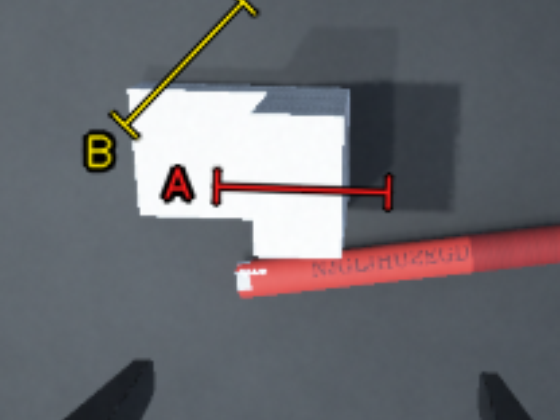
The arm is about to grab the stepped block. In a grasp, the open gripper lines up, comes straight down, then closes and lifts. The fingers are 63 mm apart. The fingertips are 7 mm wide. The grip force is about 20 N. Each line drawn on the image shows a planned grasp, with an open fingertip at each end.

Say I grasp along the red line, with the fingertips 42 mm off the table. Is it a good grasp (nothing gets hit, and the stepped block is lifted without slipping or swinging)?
Yes.
